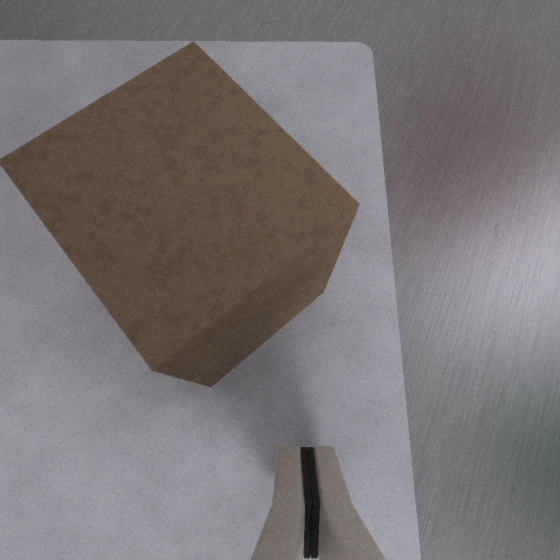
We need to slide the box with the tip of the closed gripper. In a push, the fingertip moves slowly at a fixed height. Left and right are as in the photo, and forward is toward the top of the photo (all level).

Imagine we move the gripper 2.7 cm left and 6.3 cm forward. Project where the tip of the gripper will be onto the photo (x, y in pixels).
(233, 293)

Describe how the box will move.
It slides along with almost no turn.
